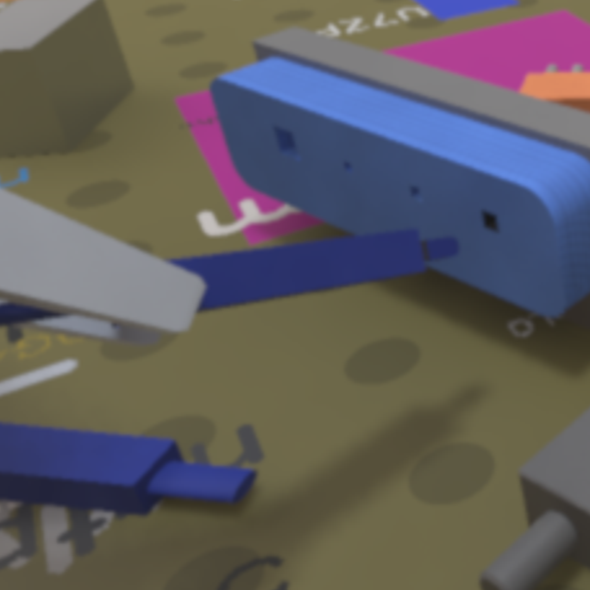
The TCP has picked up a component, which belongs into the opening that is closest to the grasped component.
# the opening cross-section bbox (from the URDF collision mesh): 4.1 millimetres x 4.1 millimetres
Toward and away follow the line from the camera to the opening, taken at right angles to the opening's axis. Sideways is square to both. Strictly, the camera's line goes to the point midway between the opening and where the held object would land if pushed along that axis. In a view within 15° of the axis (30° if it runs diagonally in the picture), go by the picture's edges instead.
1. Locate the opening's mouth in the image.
(490, 221)
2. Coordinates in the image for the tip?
(455, 246)
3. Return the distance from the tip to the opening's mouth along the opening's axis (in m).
0.0117
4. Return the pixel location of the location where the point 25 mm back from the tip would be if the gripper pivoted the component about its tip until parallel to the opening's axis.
(337, 317)
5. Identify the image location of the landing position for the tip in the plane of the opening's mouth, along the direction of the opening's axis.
(502, 217)
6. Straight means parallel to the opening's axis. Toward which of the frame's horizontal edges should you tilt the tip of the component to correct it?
Toward the top edge
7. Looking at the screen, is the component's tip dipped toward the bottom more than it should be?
Yes
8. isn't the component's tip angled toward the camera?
no
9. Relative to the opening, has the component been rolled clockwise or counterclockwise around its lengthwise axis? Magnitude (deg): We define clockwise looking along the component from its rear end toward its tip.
Hard to tell from this view: somewhere between 13 degrees clockwise and 45 degrees counterclockwise. A closer look or another angle would help.
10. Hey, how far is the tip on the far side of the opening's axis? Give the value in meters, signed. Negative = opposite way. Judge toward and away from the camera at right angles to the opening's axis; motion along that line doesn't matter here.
-0.0043
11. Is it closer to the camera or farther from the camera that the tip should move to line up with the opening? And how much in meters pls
0.0043 m farther
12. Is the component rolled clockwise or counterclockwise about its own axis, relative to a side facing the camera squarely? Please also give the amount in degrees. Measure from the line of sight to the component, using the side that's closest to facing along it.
Hard to tell from this view: somewhere between 40 degrees clockwise and 18 degrees counterclockwise. I'd look again from closer, or from another side.
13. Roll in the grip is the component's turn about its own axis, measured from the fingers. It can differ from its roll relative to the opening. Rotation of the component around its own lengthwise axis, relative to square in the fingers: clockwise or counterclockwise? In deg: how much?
Unclear from this view: somewhere between 11 degrees clockwise and 47 degrees counterclockwise. I'd look again from closer, or from another side.
